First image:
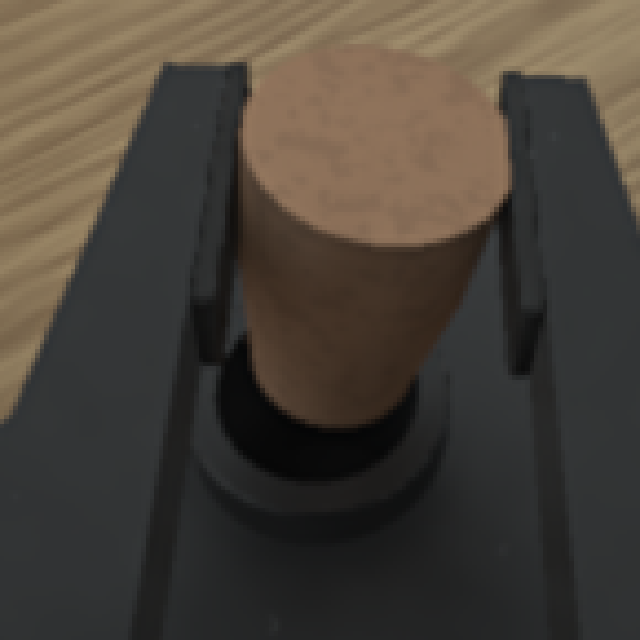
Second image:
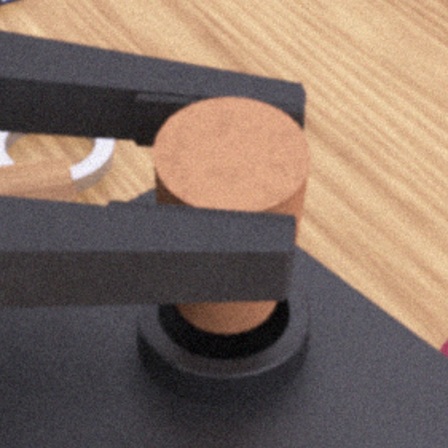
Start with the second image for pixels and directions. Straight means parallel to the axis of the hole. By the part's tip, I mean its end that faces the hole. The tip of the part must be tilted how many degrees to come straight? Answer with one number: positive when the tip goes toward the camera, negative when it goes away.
+8°

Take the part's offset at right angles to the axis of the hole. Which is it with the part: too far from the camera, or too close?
Too close to the camera, 2.1 mm.
